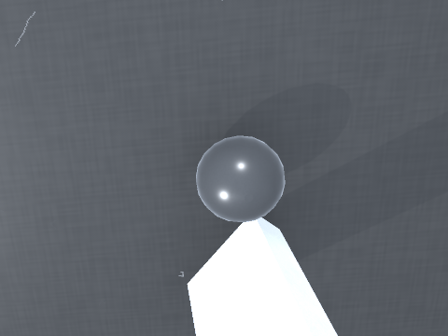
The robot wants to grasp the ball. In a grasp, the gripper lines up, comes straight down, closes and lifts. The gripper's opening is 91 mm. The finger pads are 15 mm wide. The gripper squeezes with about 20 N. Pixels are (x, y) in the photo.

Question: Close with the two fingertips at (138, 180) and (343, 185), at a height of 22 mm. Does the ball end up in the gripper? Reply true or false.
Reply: true
